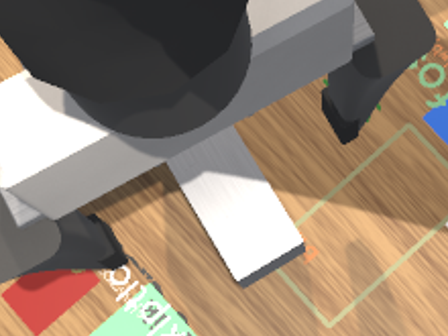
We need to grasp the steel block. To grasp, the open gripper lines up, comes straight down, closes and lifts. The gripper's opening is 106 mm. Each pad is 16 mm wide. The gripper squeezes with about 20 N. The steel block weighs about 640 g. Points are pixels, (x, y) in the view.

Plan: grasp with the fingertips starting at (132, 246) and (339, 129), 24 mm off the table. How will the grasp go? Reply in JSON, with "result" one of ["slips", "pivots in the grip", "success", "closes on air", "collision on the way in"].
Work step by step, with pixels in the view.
Way in: clear.
The fingers overlap it by 7 mm from their tips.
Width at the pads: 33 mm
Once gripped, the pads press on it head-on.
Weight: about 640 g
Center of mass: (229, 193), 1 mm horizontally from the middle of where it's gripped
The pads can hold that.
Answer: {"result": "success"}
